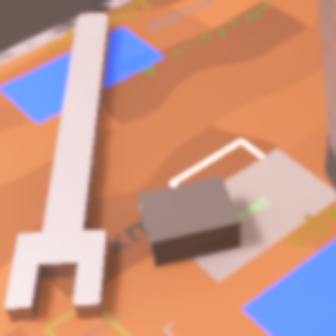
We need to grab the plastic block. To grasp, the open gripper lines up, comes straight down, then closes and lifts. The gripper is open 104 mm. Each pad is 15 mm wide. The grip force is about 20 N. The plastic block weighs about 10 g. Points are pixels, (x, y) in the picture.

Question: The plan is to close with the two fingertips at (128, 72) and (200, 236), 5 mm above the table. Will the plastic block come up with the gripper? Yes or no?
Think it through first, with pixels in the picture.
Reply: Way in: a finger hits the plastic block at (226, 225).
Answer: No
